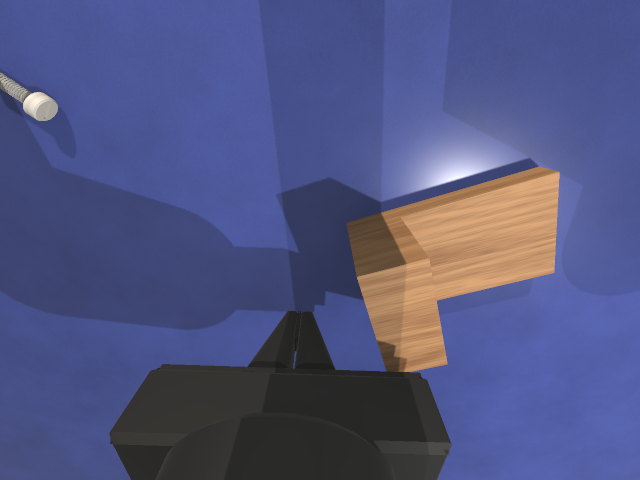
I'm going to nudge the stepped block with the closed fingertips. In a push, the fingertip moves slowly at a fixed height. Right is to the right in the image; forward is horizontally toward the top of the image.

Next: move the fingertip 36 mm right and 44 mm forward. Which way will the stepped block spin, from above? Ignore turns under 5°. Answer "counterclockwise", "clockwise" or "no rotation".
clockwise

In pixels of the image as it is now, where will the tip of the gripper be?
(369, 250)

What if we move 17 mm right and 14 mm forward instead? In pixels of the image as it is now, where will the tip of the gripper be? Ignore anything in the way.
(330, 297)
